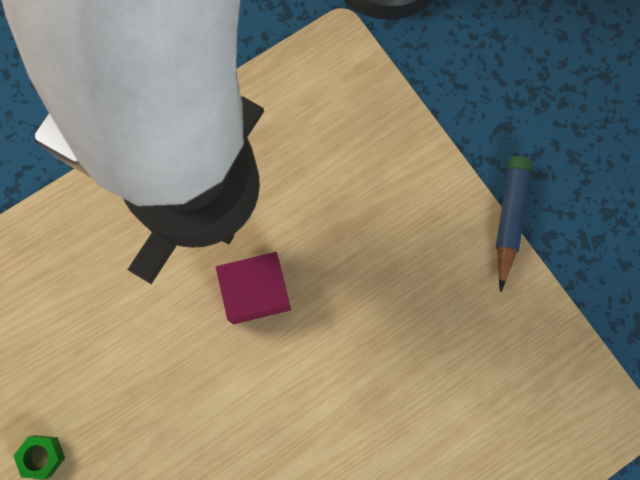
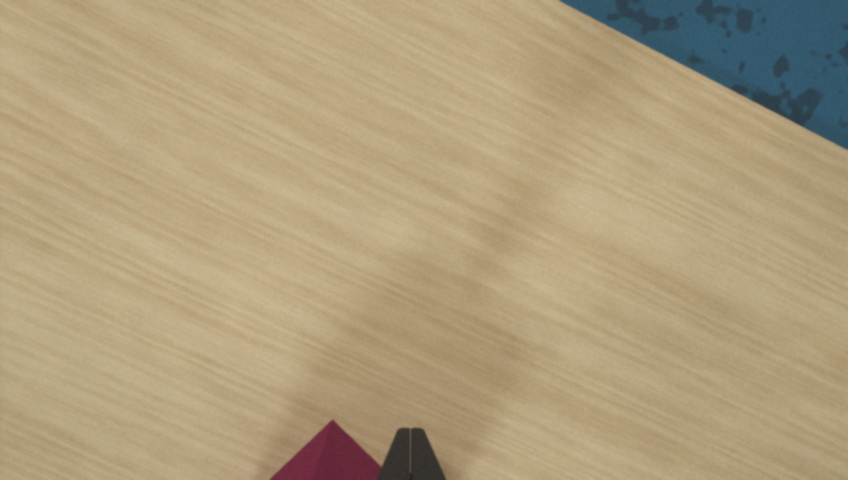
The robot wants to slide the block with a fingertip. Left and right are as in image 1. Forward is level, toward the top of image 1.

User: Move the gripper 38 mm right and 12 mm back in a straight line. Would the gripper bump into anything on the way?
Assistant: Yes.
